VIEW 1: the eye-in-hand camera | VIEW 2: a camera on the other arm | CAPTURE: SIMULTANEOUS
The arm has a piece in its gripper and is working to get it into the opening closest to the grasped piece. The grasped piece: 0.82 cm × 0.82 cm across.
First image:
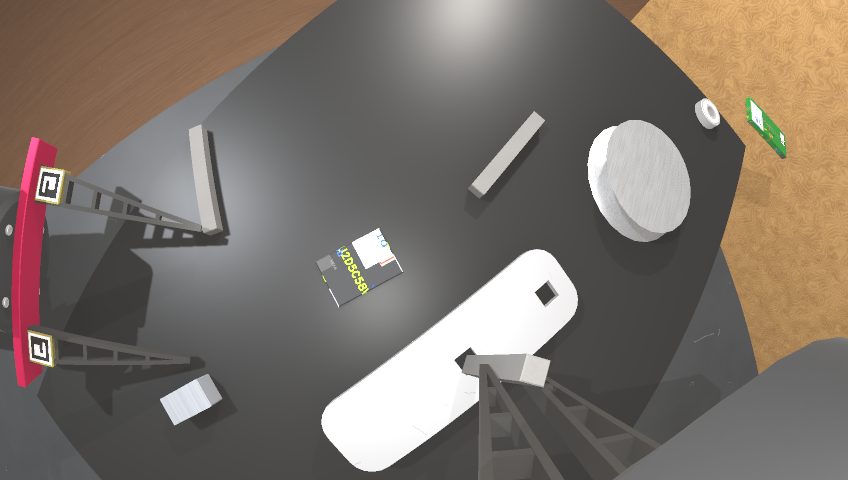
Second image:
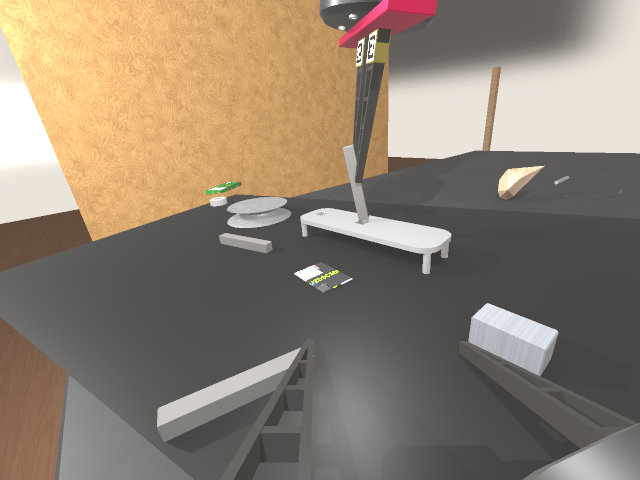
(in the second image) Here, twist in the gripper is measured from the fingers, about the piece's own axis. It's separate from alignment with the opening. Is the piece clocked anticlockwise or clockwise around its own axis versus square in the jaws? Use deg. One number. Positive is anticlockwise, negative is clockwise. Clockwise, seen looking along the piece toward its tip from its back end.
-18

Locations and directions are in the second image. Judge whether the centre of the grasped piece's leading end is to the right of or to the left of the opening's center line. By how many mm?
1.6 mm right

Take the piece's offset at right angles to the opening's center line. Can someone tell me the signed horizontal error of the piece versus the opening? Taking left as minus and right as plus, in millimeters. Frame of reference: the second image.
+1.6 mm

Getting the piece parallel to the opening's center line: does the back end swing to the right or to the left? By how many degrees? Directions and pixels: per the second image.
10° right

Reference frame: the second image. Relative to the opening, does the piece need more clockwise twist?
Yes.

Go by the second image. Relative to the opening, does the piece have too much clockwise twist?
No.

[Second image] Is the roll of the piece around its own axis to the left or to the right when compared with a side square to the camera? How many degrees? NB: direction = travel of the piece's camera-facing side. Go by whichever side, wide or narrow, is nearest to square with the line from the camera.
Can't tell exactly from this view: somewhere between 47° left and 1° right. I'd look again from closer, or from another side.

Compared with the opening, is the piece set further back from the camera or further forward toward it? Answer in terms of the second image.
Further back

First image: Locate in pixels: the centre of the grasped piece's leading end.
x=472, y=366

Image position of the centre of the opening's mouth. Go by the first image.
x=468, y=361

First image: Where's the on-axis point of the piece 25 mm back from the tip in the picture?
x=492, y=368

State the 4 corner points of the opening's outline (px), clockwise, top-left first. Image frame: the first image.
x=454, y=360, x=470, y=347, x=482, y=362, x=466, y=375

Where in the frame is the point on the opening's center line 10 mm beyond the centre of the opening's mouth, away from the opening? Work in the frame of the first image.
x=474, y=365

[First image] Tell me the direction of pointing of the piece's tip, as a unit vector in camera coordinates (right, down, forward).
[-0.17, 0.30, 0.94]

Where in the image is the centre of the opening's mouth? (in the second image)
x=362, y=222

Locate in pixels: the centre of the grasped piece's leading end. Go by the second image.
x=363, y=218

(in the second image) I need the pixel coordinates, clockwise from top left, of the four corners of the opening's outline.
x=354, y=222, x=361, y=219, x=369, y=221, x=363, y=224

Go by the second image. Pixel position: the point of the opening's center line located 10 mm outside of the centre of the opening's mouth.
x=361, y=210

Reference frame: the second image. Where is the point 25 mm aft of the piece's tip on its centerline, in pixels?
x=357, y=190

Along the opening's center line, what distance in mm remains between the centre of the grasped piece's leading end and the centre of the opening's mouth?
2.6 mm

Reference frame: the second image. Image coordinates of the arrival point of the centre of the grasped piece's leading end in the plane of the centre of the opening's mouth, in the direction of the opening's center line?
x=364, y=221

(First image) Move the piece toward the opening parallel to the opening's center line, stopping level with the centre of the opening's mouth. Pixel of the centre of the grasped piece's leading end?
x=470, y=365

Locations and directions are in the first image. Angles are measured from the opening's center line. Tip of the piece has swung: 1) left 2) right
1

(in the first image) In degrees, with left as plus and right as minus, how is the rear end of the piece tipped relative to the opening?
-3°

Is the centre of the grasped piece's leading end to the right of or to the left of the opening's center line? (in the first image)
right

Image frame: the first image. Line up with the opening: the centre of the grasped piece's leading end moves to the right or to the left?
left
